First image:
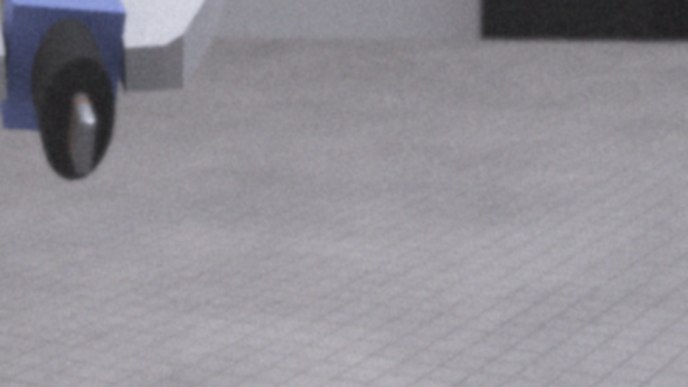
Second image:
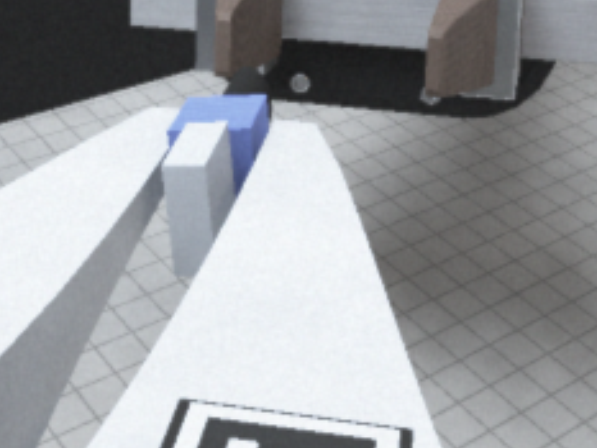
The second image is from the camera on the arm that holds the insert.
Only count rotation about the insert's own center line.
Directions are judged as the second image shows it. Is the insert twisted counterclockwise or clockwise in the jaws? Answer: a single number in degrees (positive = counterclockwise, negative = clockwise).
8
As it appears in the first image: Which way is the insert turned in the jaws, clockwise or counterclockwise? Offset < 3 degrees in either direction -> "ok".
clockwise
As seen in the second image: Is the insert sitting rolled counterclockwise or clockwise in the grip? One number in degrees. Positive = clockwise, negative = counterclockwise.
-8
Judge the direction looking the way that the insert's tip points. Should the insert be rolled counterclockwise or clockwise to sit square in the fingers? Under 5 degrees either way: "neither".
clockwise
